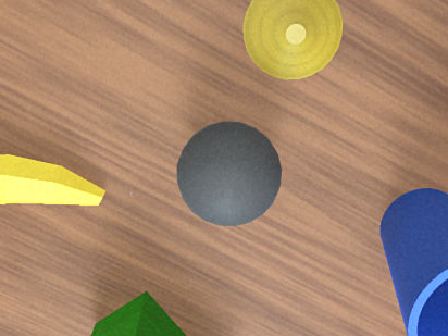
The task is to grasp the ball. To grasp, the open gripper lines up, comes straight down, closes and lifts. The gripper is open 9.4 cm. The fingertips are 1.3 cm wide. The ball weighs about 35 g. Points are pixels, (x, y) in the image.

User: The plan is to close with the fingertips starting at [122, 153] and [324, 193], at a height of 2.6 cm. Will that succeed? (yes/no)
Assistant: yes
